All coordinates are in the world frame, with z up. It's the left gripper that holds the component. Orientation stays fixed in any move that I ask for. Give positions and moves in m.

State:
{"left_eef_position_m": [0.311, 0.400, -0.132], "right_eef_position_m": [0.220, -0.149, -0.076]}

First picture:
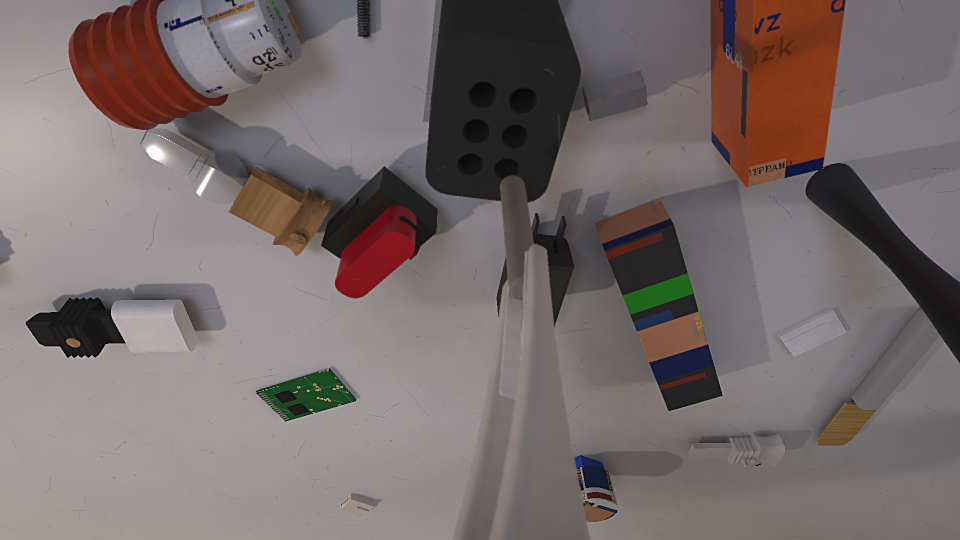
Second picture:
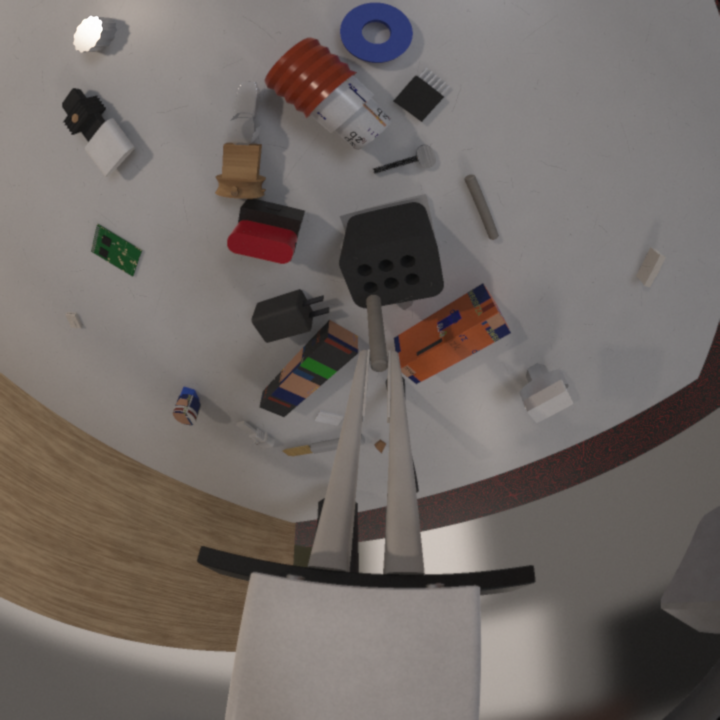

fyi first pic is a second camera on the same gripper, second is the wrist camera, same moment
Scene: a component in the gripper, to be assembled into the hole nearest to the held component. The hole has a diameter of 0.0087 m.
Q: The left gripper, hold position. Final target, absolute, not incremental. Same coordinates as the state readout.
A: [0.311, 0.400, -0.132]
